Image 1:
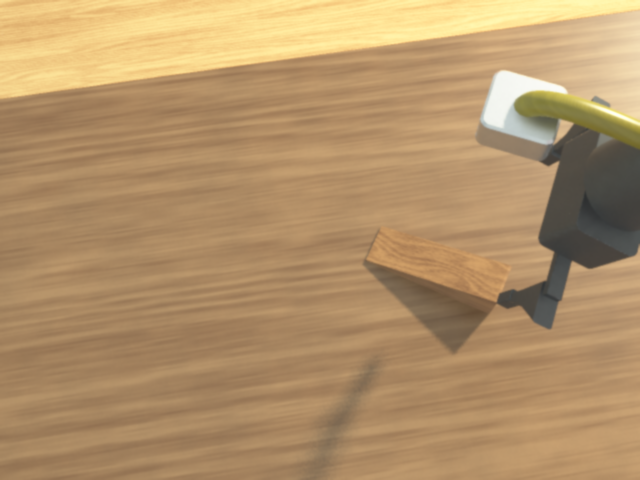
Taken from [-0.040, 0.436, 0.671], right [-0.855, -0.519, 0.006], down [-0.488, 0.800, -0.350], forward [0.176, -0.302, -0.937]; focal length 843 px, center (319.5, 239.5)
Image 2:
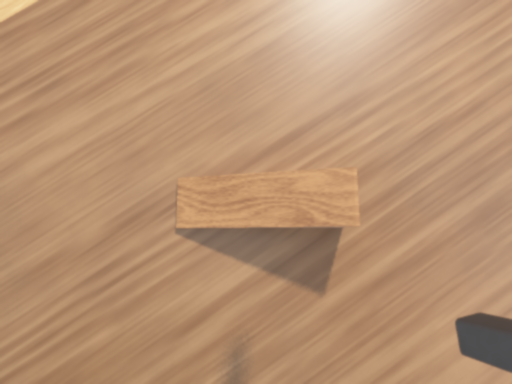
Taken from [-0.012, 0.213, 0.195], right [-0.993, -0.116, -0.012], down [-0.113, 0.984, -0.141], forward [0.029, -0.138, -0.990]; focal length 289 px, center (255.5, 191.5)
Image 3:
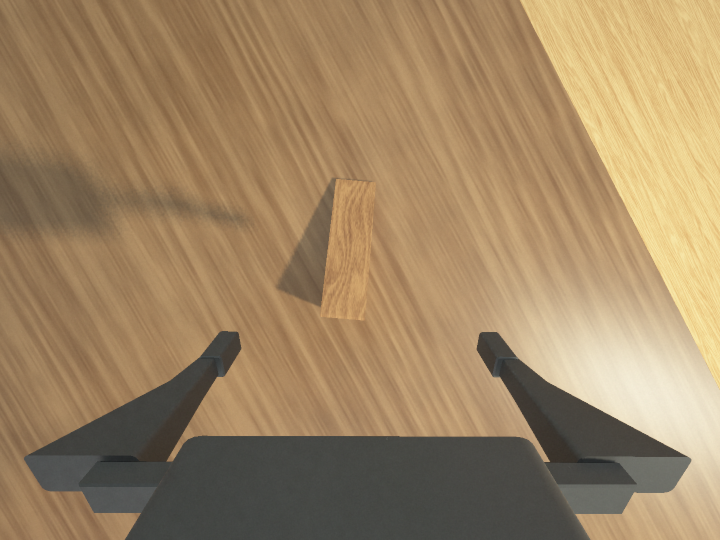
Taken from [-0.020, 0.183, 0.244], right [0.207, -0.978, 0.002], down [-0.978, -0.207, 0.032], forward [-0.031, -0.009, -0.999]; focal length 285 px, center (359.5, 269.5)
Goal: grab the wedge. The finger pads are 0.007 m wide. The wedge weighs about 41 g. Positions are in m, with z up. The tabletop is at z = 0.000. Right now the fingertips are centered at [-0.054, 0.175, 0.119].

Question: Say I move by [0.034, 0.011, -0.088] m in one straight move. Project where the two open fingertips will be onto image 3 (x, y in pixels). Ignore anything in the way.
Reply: [283, 259] and [423, 260]

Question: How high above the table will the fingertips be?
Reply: 0.031 m

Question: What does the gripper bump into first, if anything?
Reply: Nothing

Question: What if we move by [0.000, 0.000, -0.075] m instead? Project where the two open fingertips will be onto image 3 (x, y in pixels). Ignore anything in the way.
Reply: [284, 310] and [433, 311]

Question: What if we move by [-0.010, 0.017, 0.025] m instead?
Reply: [160, 377] and [454, 378]

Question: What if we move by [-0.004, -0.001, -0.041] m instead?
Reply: [269, 327] and [448, 328]

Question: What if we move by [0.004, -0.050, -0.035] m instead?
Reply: [354, 335] and [539, 335]
